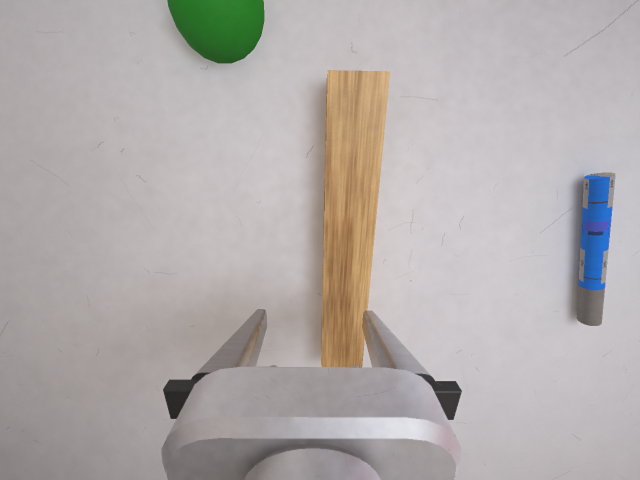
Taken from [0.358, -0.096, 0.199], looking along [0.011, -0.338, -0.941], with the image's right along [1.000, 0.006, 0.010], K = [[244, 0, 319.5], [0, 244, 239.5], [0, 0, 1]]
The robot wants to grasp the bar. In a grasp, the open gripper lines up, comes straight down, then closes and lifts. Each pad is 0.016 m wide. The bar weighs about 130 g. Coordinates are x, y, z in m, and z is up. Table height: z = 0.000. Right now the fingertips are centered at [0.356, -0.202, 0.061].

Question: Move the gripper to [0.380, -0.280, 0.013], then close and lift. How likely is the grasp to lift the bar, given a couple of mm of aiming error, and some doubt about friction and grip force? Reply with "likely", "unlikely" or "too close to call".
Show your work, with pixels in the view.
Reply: Open fingertips: [306, 353] and [373, 354]
Their height above the table: 0.013 m
Way in: clear.
The fingers overlap it by 0.010 m from their tips.
Width at the pads: 0.037 m
Once gripped, the pads press on it head-on.
Weight: about 130 g
Center of mass: [346, 247], 0.111 m horizontally from the middle of where it's gripped
The pads can hold that.
Answer: likely
